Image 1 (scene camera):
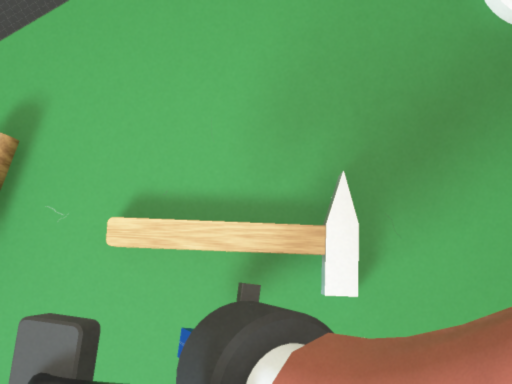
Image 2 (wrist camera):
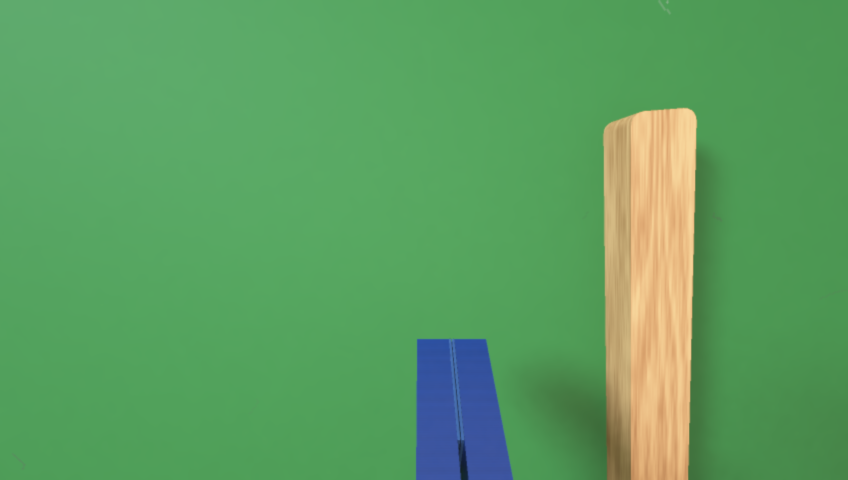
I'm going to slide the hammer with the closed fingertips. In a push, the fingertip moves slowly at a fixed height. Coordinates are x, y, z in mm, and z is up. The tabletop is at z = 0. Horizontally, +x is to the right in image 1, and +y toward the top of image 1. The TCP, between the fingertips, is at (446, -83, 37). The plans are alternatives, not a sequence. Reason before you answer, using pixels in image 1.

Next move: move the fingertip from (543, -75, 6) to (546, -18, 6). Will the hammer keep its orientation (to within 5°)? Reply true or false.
Center of mass: (326, 244)
Path: (322, 325) to (323, 251)
Looking along the push, its line passes 2 mm left of the center of mass.
That leaves almost no lever to turn it.
Answer: true

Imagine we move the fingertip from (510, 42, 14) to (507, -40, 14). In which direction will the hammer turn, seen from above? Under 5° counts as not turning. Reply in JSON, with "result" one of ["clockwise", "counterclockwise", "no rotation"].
Center of mass: (326, 244)
Path: (278, 174) to (274, 279)
Looking along the push, its line passes 40 mm right of the center of mass.
Pushing on the right turns it counterclockwise.
Answer: {"result": "counterclockwise"}

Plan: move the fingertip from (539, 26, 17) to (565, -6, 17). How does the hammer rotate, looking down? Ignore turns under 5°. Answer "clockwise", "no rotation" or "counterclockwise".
Center of mass: (326, 244)
Path: (315, 192) to (350, 235)
Looking along the push, its line passes 18 mm left of the center of mass.
Pushing on the left turns it clockwise.
Answer: clockwise

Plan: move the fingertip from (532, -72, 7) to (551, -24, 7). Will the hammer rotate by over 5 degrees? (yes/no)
Center of mass: (326, 244)
Path: (307, 322) to (331, 258)
Looking along the push, its line passes 8 mm right of the center of mass.
Pushing on the right turns it counterclockwise.
Answer: yes

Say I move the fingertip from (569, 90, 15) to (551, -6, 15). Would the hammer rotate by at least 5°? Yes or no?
Center of mass: (326, 244)
Path: (351, 114) to (331, 235)
Looking along the push, its line passes 2 mm left of the center of mass.
That leaves almost no lever to turn it.
Answer: No

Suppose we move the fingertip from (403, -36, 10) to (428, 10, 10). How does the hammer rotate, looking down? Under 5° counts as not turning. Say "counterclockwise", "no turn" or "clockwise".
Center of mass: (326, 244)
Path: (139, 275) to (173, 215)
Looking along the push, its line passes 115 mm left of the center of mass.
Pushing on the left turns it clockwise.
Answer: clockwise

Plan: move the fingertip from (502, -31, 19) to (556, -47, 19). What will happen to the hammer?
Center of mass: (326, 244)
Path: (267, 267) to (340, 290)
Looking along the push, its line passes 30 mm right of the center of mass.
Pushing on the right turns it counterclockwise.
Answer: It slides, and turns counterclockwise by about 25° (seen from above).
